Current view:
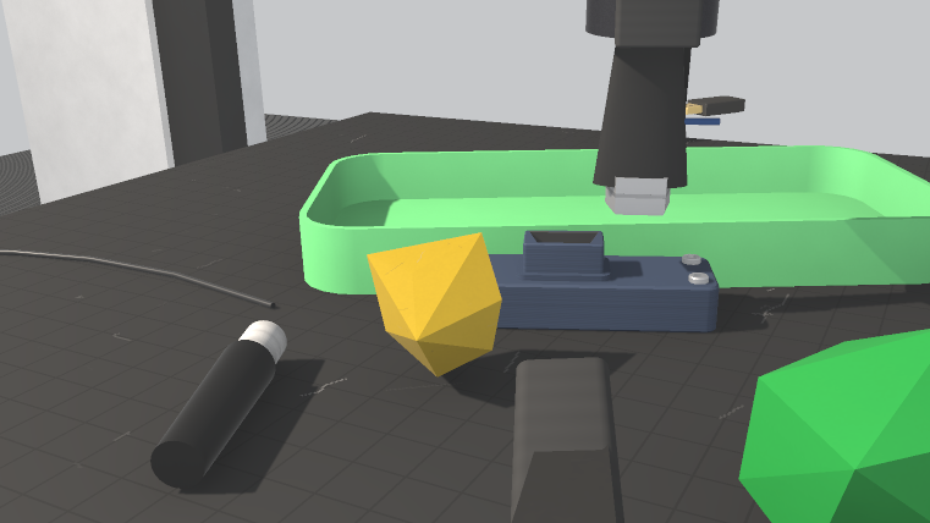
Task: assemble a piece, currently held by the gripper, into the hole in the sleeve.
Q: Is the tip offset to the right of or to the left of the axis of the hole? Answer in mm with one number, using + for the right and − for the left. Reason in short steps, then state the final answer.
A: Tip at (638, 209), hole at (563, 237)
Gap along the axis ≈ 8.5 mm
Pushed straight in, it lands at (636, 238)
Its miss has a component of 72.9 px to the right
Scale that way ≈ 3.51 px/mm
Offset = 72.9 / 3.51 = 20.8 mm
Answer: 20.8
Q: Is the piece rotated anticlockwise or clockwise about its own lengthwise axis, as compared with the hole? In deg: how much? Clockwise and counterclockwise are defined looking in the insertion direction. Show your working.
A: Across its tip, its midline runs from (607, 209) to (668, 210)
Matched to the hole, that would run from (607, 209) to (668, 210)
So it's rolled about 0°
Answer: 0 deg
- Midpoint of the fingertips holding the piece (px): (649, 38)
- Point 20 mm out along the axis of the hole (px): (565, 168)
